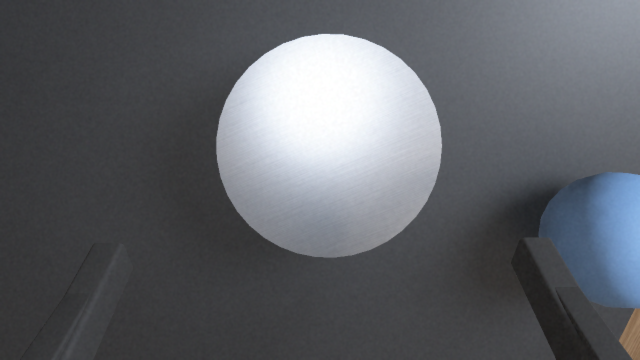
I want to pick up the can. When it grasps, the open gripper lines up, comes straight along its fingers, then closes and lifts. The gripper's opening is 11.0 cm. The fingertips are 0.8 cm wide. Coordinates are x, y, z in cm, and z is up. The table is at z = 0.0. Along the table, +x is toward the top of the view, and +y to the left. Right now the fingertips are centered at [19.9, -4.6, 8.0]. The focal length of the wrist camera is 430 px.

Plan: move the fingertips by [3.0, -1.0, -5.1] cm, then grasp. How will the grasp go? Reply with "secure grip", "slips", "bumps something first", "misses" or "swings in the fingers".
secure grip

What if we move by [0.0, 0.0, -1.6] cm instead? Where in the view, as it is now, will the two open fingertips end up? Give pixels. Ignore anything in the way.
[150, 236] and [492, 232]

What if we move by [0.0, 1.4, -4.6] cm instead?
[144, 209] and [426, 206]

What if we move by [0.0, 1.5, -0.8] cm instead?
[90, 245] and [451, 240]

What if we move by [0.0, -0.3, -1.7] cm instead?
[161, 235] and [501, 231]

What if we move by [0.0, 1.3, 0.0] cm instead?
[85, 255] and [470, 250]
